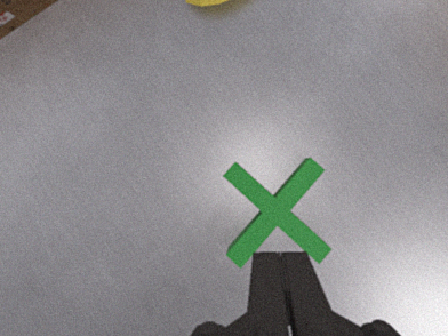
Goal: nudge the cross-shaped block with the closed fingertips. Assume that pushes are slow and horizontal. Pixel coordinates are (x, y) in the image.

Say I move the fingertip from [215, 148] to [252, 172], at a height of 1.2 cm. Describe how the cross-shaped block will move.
It slides, and turns clockwise by about 10° (seen from above).
